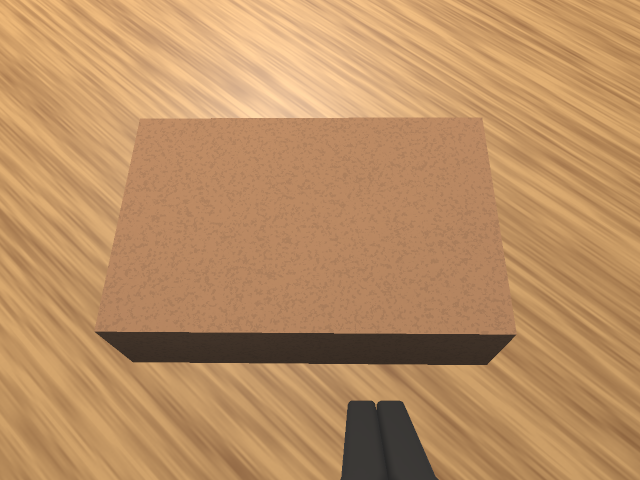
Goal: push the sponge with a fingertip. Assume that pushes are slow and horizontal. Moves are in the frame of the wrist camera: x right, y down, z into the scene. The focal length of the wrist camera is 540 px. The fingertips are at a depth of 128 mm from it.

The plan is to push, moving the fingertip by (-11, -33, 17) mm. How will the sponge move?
It slides along with almost no turn.

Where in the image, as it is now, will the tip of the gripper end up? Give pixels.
(329, 291)

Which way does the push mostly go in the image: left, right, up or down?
up
